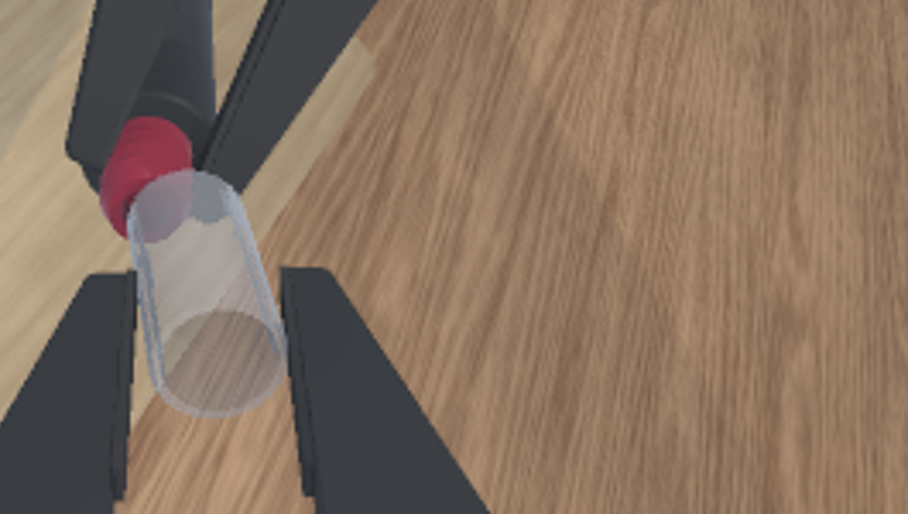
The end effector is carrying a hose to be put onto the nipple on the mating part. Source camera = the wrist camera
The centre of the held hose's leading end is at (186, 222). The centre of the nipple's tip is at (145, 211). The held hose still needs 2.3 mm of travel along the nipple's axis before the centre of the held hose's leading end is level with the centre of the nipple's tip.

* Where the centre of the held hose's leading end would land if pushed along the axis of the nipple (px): (186, 213)
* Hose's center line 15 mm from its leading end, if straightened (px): (185, 287)

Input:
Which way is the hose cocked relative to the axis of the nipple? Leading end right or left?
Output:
Left

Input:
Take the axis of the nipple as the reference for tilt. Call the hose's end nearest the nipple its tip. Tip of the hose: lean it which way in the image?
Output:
Right
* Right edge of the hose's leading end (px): (244, 220)
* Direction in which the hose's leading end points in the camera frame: [-0.11, -0.43, 0.89]
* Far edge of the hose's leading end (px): (184, 273)
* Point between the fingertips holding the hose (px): (208, 282)
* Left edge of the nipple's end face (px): (107, 210)
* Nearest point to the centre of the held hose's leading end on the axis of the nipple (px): (144, 220)
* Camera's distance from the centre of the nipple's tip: 16.0 cm
